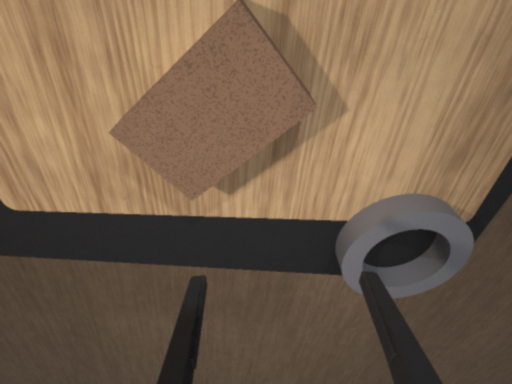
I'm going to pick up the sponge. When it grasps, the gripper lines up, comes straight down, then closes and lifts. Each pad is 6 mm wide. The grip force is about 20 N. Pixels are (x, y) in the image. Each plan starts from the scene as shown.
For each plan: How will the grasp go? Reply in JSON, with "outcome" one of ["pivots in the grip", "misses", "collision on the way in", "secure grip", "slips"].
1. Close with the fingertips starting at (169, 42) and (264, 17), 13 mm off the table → {"outcome": "slips"}
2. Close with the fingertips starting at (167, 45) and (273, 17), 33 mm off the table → {"outcome": "misses"}
